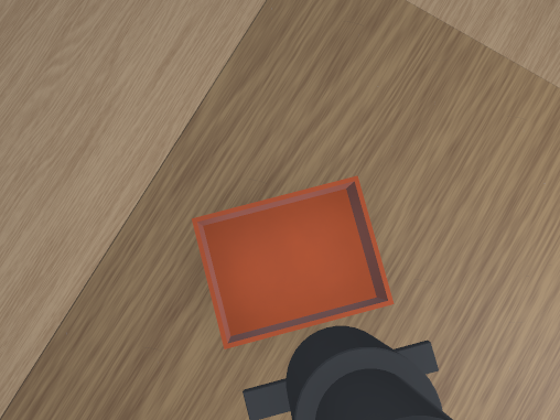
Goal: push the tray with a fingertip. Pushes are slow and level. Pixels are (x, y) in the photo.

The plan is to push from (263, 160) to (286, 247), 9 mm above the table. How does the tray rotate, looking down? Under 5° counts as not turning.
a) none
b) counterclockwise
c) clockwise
a

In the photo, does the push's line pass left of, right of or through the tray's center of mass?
Through it

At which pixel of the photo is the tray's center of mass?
(290, 261)

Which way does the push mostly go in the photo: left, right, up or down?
down
